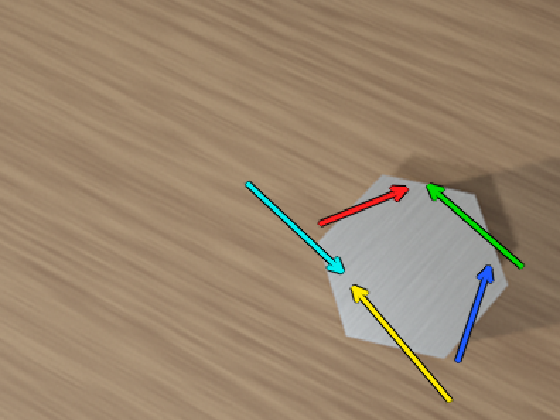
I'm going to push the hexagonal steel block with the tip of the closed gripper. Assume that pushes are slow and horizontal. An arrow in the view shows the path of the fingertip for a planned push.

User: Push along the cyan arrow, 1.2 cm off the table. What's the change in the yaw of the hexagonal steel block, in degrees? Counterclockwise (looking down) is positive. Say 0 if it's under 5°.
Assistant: 11
